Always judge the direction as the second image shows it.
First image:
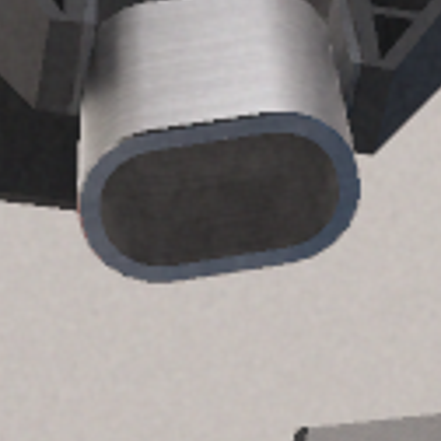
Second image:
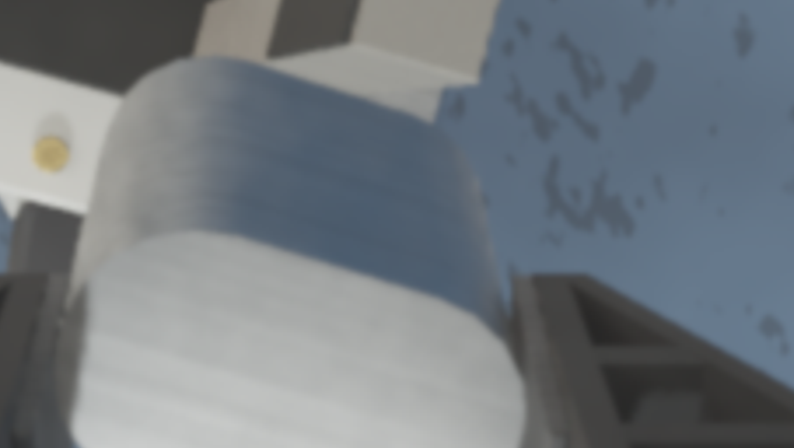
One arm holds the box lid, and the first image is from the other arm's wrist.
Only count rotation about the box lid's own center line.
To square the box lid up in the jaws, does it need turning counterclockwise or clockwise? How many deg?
counterclockwise, 18.8°
